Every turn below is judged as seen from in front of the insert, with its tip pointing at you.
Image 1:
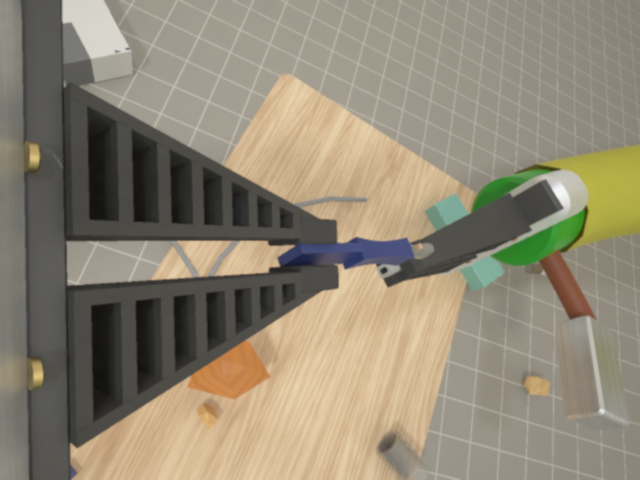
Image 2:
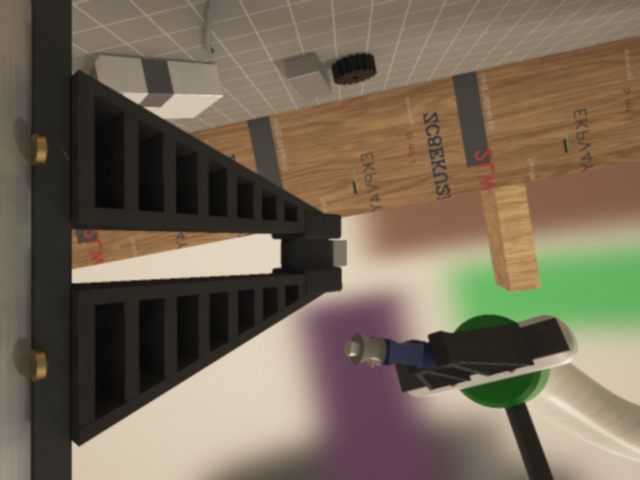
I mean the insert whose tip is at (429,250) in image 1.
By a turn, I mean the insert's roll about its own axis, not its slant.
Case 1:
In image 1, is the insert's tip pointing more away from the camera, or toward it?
Away

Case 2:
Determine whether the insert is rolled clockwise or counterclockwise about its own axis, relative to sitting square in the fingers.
Clockwise
